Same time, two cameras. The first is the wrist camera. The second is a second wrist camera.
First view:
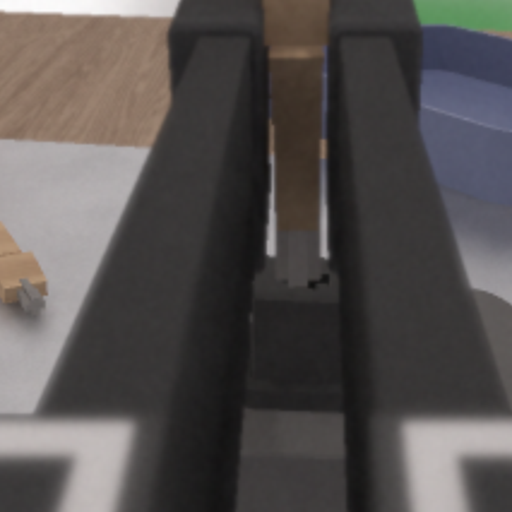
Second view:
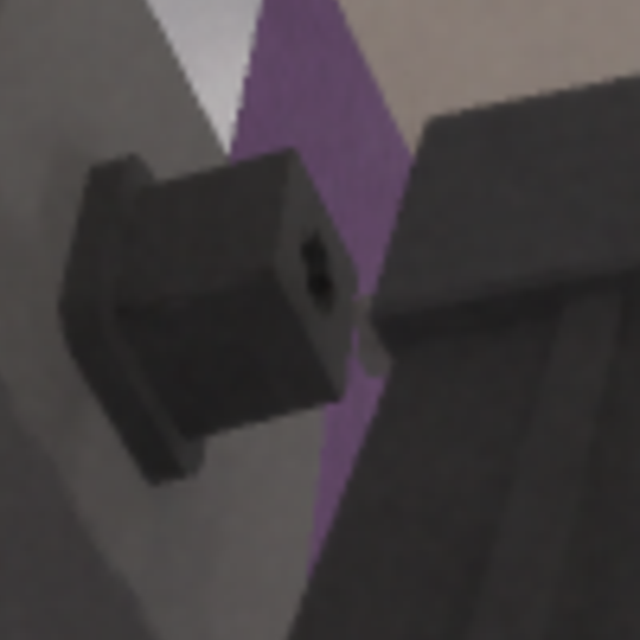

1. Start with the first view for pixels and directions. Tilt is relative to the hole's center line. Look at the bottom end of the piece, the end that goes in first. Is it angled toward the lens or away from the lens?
away
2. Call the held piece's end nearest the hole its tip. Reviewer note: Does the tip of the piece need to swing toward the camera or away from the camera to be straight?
The tip needs to swing 9° toward the camera.
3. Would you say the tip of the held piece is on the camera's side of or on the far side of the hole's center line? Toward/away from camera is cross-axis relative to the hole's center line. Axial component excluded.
camera's side
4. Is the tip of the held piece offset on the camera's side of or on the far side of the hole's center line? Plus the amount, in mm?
camera's side, 7.9 mm
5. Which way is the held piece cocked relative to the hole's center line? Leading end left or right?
right
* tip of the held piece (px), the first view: [298, 274]
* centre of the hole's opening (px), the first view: [306, 278]
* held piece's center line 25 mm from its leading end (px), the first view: [297, 49]
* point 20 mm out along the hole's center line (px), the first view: [314, 106]
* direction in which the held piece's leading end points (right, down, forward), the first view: [0.00, 0.92, 0.38]
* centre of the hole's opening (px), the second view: [318, 272]
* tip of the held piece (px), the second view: [369, 336]
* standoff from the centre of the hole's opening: 4.1 mm
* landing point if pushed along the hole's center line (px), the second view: [300, 354]
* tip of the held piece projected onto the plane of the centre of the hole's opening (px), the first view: [296, 310]
